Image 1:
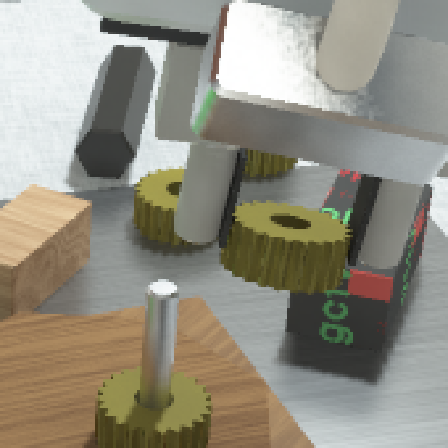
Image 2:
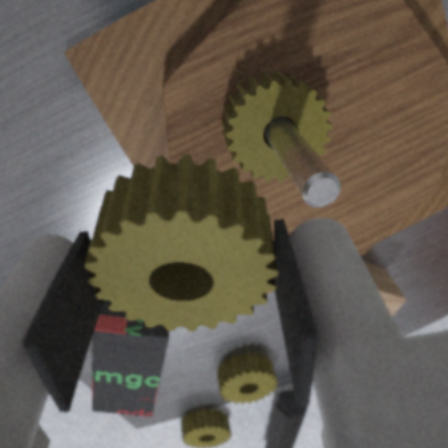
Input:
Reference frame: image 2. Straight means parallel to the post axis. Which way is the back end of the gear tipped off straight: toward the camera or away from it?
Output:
The back end is tipped away from the camera.
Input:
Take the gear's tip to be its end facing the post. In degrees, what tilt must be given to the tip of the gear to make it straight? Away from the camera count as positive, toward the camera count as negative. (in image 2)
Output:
+10°
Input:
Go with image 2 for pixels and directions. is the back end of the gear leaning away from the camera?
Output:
yes
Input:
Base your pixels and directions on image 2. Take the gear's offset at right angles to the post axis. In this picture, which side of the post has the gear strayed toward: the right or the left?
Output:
It has strayed toward the left.
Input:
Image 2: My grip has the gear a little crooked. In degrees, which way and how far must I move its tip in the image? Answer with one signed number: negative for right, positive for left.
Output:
9°
